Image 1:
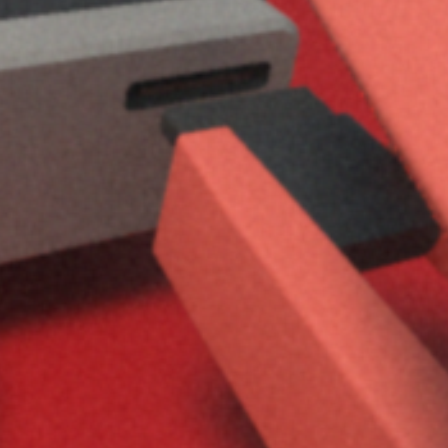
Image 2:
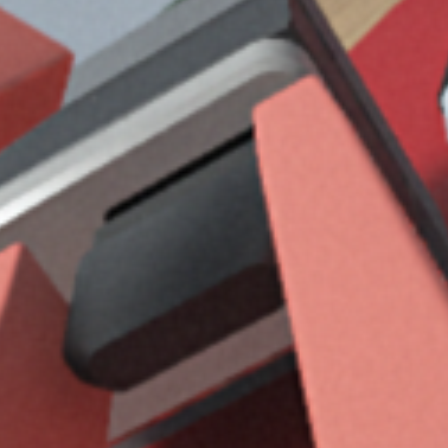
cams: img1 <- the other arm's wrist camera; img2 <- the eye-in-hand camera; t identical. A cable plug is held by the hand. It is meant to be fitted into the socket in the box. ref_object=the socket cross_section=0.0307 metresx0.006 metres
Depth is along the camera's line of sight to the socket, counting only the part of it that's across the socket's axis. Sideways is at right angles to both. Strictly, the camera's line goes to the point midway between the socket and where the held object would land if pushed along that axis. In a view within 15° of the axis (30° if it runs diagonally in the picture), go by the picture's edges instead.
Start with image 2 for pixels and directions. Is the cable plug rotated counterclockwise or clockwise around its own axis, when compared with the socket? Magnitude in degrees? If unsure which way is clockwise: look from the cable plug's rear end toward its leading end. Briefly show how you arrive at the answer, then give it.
Across its leading end, its midline runs from (100, 246) to (283, 143)
Matched to the socket, that would run from (100, 246) to (283, 143)
So it's rolled about 0°
So: 0°
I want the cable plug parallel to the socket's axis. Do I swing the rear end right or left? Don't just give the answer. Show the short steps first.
Leading end at (190, 195)
30 mm back along its center line: (188, 292)
If it were straight, that would be at (181, 277)
The difference has a component of 9.0 px right
At about 8.35 px/mm, that's 9.0 / 8.35 = 1.1 mm
Its rear end leans asin(1.1 / 30) = 2° that way, so its leading end points left
So: Left
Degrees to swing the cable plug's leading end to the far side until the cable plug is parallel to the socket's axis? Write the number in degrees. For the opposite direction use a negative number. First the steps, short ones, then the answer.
If it were straight, the cable plug would be seen about 19° from end-on
It's seen about 23° from end-on
Its rear end leans 23 - 19 = 4° to the far side, so its leading end points to the near side
So: 4
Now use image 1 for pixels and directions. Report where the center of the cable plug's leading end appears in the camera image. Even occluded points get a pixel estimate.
(235, 107)
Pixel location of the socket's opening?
(200, 85)
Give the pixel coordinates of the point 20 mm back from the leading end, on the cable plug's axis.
(301, 176)
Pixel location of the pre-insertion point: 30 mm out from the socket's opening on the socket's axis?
(299, 174)
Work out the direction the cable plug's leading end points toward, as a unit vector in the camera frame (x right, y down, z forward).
[-0.45, -0.53, 0.71]
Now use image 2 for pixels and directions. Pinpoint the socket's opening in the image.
(197, 180)
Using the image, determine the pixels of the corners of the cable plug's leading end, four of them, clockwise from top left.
(90, 231), (273, 127), (292, 158), (110, 260)
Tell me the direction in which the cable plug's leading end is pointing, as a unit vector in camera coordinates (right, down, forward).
[0.00, -0.40, 0.92]
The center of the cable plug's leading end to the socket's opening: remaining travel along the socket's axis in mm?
10.8 mm
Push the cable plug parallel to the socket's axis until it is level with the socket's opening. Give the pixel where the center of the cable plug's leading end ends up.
(193, 171)
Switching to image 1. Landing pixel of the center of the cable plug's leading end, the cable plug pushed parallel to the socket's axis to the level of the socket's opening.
(201, 78)
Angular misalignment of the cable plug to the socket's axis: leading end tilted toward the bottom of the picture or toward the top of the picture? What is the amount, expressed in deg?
Up, 4°
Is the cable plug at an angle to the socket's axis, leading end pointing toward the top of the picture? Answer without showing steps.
Yes
